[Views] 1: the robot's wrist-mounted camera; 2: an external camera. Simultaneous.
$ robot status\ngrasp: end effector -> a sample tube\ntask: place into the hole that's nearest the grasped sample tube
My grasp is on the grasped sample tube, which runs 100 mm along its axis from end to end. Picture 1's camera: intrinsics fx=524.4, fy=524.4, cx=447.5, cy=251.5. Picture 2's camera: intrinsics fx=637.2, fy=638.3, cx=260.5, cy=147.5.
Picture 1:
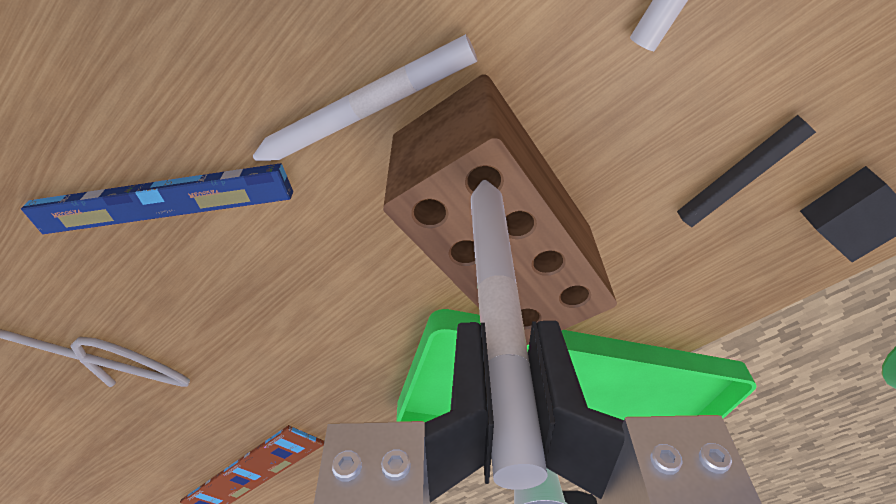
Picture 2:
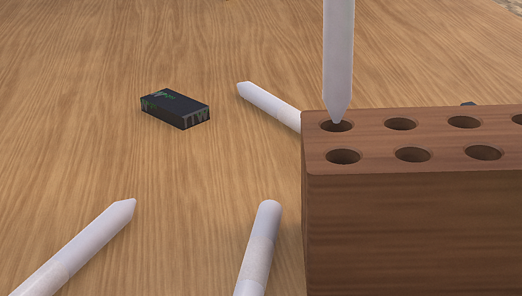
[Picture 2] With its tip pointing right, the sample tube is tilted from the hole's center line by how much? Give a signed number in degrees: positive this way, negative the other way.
0
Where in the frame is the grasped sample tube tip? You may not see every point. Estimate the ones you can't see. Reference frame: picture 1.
(484, 183)
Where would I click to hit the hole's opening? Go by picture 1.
(484, 181)
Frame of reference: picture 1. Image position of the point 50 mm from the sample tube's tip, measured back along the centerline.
(497, 289)
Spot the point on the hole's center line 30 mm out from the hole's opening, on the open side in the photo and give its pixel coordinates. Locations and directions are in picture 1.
(491, 238)
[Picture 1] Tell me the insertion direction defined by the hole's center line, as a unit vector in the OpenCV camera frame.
[-0.01, -0.65, 0.76]
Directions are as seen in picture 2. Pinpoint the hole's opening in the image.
(336, 124)
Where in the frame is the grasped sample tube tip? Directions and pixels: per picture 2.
(336, 122)
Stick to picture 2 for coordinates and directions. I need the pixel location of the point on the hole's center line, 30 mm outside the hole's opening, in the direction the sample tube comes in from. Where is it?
(338, 43)
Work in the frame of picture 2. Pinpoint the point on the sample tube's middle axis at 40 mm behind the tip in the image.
(338, 12)
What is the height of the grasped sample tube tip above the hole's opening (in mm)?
0.8 mm
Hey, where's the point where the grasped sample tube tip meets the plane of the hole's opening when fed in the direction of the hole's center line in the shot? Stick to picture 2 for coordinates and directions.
(336, 124)
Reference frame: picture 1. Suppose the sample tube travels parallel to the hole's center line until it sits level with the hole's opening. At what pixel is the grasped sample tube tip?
(484, 181)
